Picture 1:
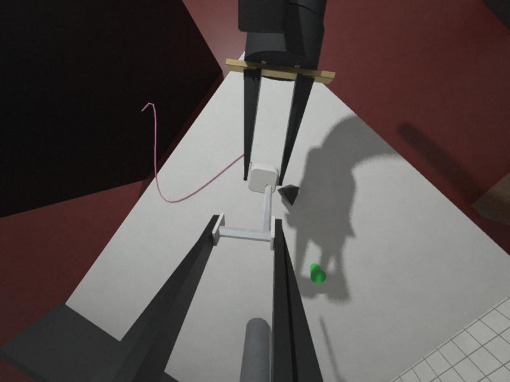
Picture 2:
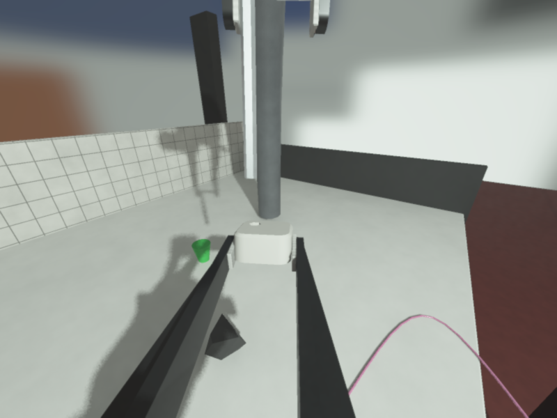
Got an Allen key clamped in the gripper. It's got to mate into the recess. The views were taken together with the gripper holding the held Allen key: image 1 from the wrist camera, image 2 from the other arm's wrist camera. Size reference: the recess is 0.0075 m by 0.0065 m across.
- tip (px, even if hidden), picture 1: (268, 187)
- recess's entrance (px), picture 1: (268, 187)
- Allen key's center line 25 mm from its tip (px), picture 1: (268, 197)
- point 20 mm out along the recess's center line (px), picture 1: (267, 194)
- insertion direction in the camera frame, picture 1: [0.10, -0.42, 0.90]
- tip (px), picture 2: (250, 178)
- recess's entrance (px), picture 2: (255, 223)
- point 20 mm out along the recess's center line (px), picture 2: (254, 191)
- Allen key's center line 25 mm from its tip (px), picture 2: (249, 128)
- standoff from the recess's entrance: 29.1 mm
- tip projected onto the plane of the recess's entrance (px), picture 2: (251, 230)
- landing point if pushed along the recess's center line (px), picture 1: (269, 177)

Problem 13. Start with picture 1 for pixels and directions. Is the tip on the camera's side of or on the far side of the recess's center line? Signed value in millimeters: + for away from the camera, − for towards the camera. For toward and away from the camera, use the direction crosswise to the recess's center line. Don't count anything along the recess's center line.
-12.6

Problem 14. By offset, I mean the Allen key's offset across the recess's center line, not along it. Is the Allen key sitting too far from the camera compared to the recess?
No

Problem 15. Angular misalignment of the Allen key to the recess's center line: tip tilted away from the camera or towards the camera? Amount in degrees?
3° away

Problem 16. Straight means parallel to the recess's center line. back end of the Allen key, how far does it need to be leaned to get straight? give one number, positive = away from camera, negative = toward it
+3°

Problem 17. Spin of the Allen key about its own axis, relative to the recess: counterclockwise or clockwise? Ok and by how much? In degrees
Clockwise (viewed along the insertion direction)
Can't tell exactly from this view: somewhere between 30° clockwise and 14° counterclockwise. I'd look again from closer, or from another side.
